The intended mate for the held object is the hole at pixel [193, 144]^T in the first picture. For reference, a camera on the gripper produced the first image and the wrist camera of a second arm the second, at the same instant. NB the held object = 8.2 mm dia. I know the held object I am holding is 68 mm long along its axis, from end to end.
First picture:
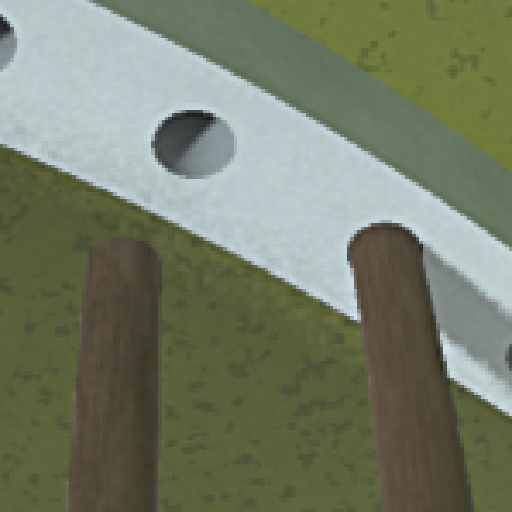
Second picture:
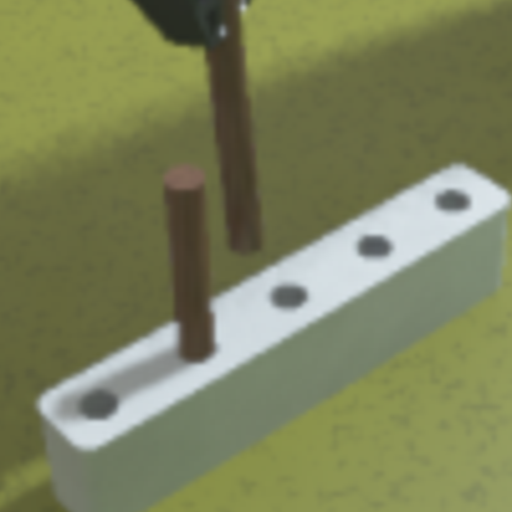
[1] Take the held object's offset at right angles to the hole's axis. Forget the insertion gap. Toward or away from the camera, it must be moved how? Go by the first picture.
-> Toward the camera
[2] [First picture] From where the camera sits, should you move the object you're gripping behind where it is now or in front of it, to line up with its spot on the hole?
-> In front
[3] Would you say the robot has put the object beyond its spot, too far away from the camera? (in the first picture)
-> Yes
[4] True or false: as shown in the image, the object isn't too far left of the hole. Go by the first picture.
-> False
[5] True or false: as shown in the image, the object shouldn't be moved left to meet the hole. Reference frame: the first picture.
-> True
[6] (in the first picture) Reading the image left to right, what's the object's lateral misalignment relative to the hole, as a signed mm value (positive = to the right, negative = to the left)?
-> -7 mm
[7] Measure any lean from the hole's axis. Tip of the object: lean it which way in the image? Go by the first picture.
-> Right
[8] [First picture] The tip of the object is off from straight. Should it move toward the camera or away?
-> away
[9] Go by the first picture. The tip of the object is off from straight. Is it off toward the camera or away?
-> toward
